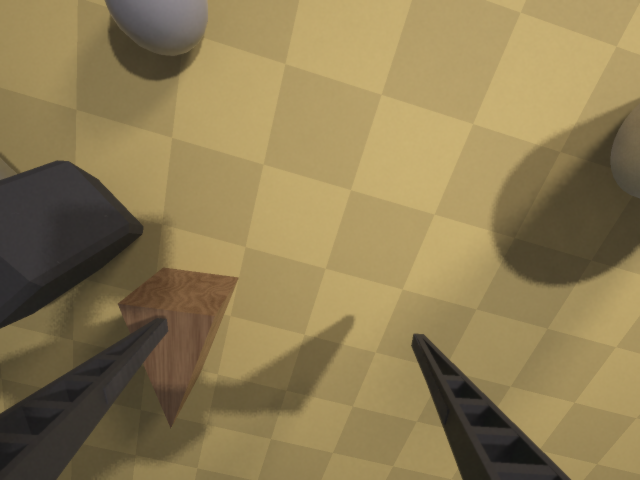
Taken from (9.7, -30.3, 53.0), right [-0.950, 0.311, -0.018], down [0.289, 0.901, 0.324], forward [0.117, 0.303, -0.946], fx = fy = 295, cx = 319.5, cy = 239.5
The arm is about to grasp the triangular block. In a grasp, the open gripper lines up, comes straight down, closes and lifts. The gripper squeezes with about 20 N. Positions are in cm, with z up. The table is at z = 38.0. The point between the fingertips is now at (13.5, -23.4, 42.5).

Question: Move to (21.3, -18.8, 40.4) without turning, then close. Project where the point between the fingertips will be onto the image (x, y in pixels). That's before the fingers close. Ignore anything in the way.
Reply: (193, 408)

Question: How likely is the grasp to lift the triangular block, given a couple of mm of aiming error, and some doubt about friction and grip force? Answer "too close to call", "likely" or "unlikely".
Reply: too close to call

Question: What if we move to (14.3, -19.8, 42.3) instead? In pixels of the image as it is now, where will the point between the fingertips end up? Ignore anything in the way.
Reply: (301, 397)

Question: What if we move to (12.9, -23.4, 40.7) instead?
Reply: (305, 306)

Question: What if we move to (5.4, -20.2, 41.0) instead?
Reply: (478, 325)
